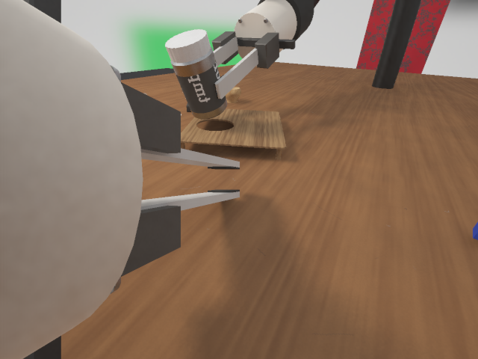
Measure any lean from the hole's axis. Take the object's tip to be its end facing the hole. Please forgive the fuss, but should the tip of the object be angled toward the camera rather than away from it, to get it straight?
Yes
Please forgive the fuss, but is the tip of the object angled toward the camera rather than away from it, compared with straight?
No
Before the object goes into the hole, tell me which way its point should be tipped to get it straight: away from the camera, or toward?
Toward
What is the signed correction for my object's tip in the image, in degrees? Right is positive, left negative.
-15°
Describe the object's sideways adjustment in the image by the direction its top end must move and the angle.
Right, 15°
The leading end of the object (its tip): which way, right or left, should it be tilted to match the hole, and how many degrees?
Left, 15°
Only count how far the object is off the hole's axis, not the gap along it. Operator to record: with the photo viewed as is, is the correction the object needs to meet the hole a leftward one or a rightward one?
Rightward
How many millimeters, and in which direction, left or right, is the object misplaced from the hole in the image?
5.3 mm, left
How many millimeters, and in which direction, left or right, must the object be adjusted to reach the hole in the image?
5.3 mm, right
